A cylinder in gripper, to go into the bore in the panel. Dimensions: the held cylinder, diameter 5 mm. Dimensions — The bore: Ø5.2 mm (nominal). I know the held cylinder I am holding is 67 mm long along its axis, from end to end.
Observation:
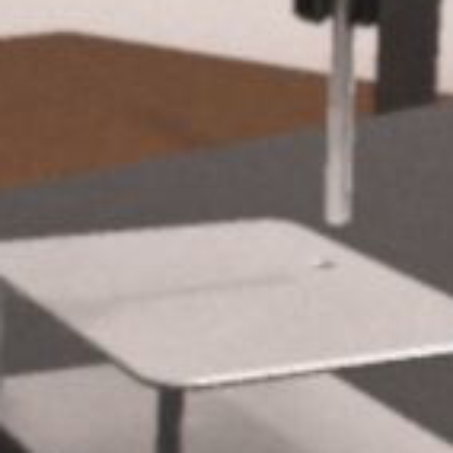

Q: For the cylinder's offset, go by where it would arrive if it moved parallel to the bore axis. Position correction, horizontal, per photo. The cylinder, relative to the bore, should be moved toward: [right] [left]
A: Left
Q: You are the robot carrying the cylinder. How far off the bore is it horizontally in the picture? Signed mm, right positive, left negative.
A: +2.6 mm
